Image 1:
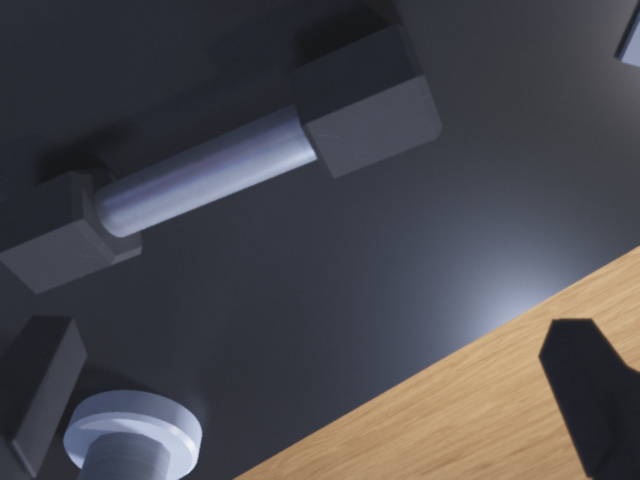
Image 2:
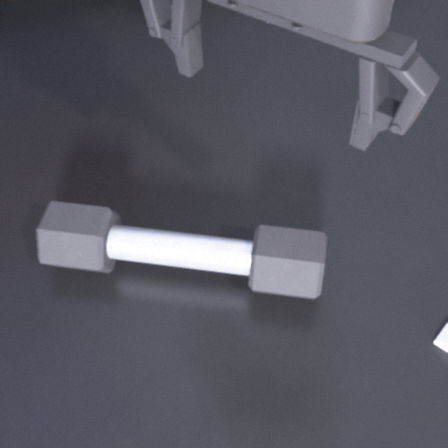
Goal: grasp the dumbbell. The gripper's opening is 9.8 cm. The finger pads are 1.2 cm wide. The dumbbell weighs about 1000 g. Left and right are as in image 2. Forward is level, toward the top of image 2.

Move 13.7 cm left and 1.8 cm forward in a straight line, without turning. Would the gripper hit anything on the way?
No.
